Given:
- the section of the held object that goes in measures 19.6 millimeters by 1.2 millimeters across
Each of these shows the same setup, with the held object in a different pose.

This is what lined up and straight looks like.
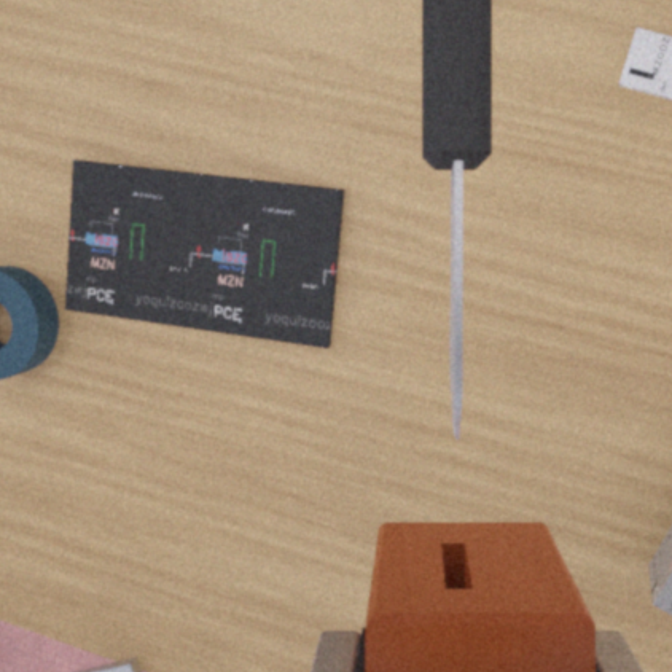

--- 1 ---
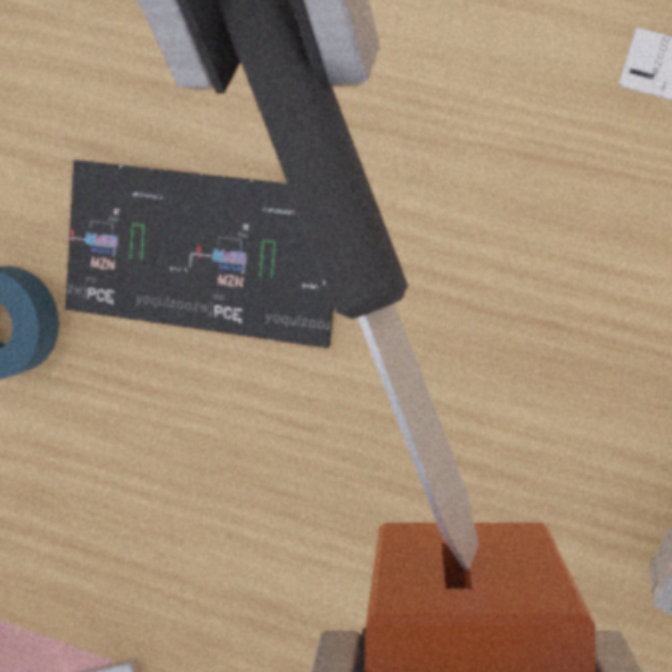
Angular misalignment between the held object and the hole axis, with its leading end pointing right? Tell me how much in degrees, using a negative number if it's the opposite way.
+21
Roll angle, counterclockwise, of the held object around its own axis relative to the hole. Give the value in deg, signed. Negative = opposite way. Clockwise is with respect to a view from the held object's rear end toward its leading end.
-13
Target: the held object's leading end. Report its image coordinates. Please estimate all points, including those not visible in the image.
[472, 557]
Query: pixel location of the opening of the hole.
[455, 564]
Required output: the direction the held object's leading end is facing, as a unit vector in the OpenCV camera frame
[0.36, 0.93, -0.01]
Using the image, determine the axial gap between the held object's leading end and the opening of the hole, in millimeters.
1

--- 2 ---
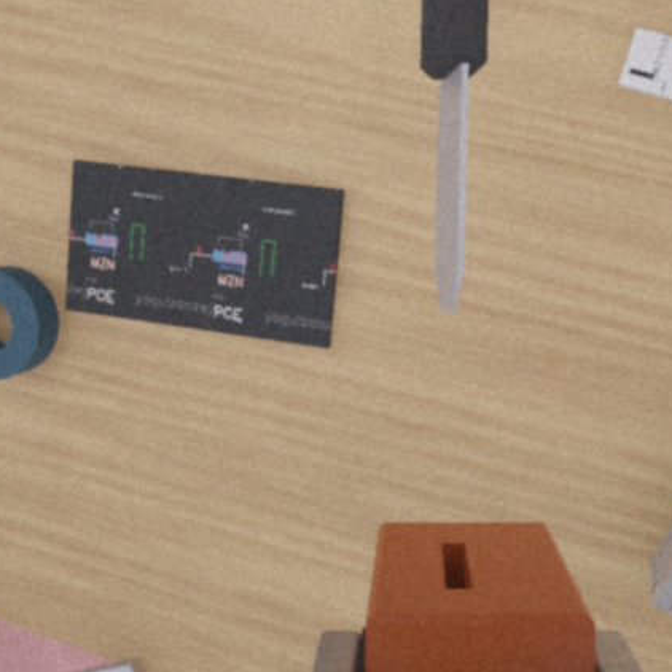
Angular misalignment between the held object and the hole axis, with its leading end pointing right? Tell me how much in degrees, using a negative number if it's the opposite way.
-1
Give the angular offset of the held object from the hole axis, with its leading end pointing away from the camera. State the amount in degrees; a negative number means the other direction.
-1
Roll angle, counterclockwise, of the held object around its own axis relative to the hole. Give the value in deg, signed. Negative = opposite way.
+11
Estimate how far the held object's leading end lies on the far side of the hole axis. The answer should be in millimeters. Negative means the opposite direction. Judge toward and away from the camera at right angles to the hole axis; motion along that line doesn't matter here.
+18
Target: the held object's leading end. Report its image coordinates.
[447, 311]
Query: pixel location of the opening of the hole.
[455, 564]
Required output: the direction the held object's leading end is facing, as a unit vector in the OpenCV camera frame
[-0.02, 1.00, 0.00]
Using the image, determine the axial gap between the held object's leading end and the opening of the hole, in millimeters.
42

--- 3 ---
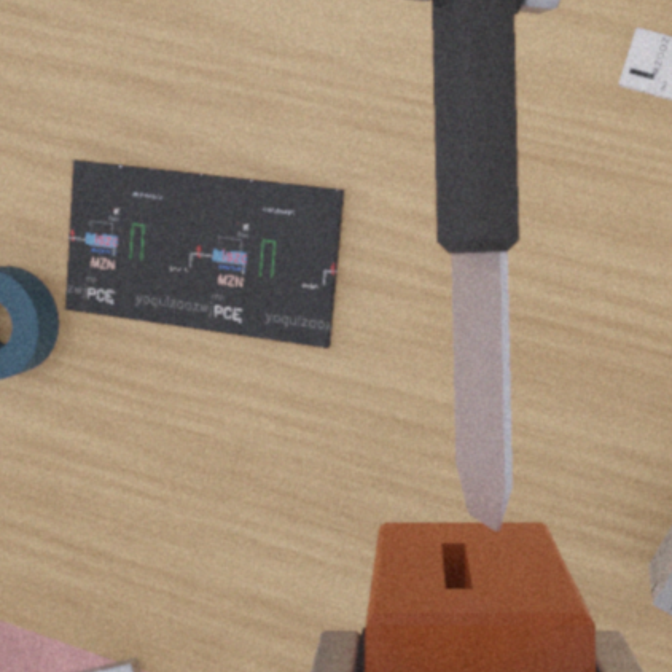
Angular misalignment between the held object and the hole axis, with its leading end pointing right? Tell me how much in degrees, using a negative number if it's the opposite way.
+1
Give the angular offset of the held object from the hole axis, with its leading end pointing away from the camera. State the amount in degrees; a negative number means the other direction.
0
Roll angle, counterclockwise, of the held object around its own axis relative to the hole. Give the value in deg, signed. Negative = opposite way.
+21
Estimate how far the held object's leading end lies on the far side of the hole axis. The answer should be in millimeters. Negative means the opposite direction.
-2
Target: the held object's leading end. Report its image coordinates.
[483, 522]
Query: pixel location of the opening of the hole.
[455, 564]
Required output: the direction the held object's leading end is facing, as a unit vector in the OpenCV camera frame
[0.02, 1.00, 0.01]
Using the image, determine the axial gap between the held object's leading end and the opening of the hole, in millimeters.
8

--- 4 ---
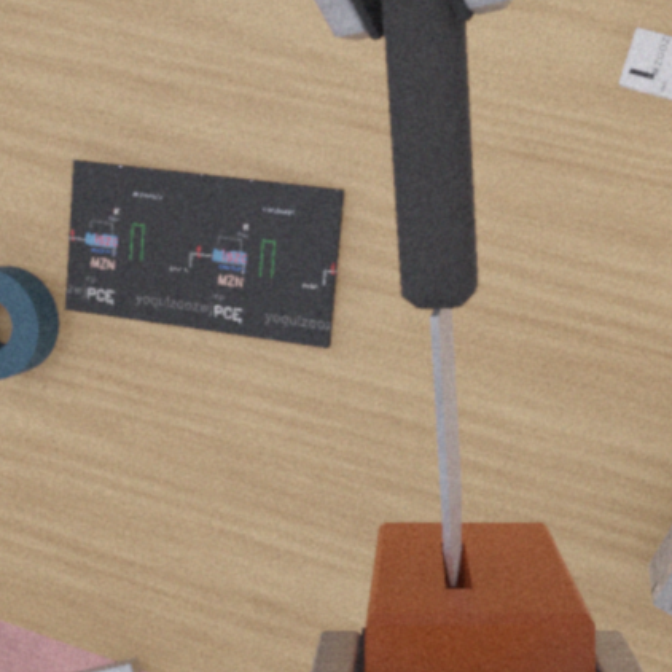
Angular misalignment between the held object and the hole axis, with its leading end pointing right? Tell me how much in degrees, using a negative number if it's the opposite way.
+3
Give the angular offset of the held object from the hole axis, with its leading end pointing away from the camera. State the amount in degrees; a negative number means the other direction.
+10
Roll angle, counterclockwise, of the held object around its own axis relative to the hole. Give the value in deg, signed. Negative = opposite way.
-8
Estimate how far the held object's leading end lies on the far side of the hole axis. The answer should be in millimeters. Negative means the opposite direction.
-5
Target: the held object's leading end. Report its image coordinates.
[456, 567]
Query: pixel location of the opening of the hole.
[455, 564]
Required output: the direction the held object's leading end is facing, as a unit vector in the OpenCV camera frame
[0.06, 0.98, 0.18]
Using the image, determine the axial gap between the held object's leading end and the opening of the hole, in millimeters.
1

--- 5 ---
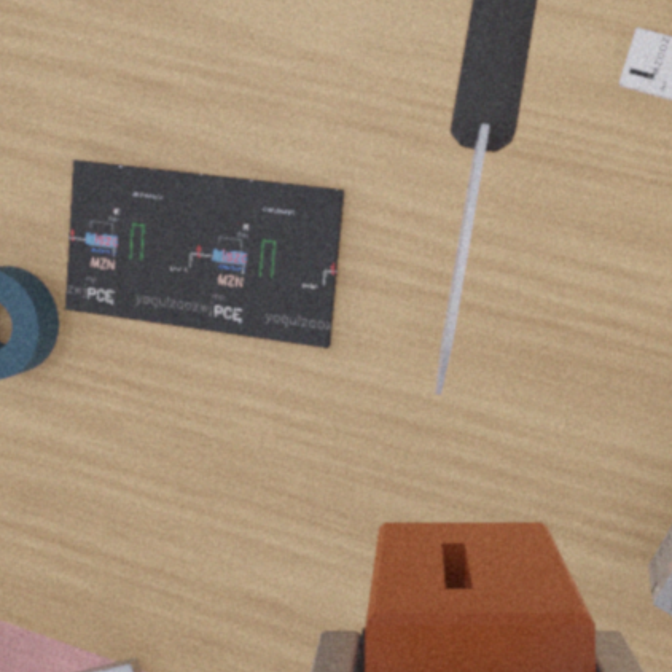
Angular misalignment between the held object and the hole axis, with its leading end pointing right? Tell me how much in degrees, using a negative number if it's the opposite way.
-10
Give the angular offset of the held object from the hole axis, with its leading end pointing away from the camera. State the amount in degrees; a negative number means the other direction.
-10
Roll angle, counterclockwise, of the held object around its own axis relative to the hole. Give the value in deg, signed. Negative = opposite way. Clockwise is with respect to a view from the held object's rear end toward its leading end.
0
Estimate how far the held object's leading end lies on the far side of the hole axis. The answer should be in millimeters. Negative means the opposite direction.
0
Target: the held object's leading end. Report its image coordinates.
[438, 394]
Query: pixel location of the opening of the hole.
[455, 564]
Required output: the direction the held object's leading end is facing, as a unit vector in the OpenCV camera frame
[-0.17, 0.97, -0.16]
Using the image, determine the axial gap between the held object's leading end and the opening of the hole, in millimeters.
29

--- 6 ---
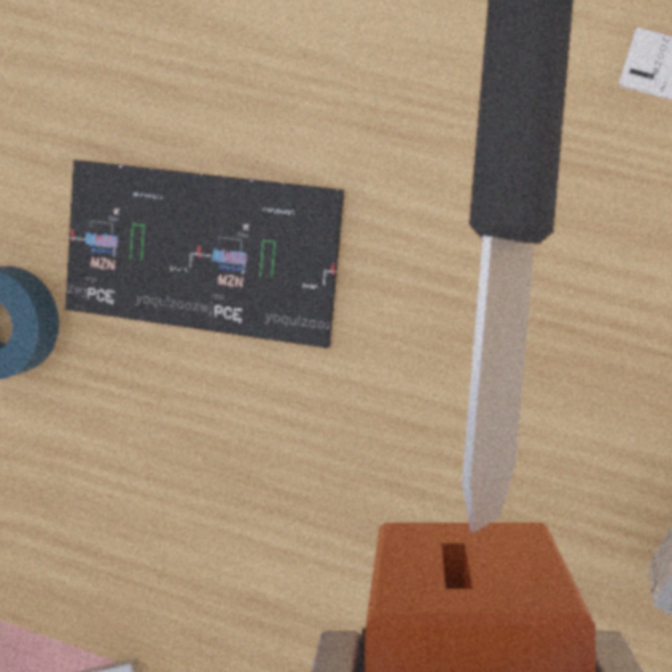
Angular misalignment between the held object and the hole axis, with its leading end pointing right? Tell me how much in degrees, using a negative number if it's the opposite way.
-5
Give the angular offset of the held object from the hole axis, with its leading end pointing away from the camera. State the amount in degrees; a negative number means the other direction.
-1
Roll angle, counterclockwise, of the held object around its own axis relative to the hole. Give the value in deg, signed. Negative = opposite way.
-27
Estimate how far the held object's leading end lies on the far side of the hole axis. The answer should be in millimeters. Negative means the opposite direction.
-10
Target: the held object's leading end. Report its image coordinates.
[486, 523]
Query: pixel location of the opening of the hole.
[455, 564]
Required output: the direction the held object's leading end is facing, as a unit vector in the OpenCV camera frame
[-0.09, 1.00, 0.00]
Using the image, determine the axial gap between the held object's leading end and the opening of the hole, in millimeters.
10
